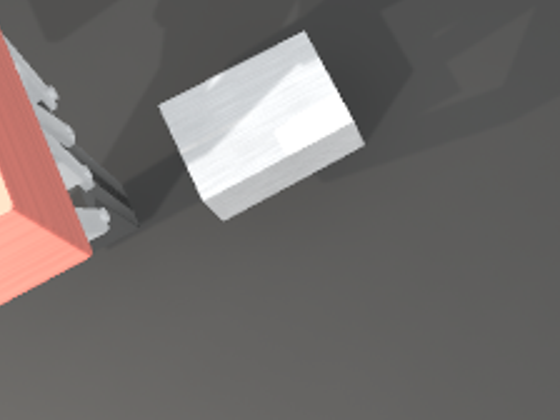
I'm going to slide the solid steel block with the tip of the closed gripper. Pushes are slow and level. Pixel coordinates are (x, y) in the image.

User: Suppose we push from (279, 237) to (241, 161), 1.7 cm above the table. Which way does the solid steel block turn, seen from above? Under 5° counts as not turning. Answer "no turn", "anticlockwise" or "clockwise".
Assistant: clockwise
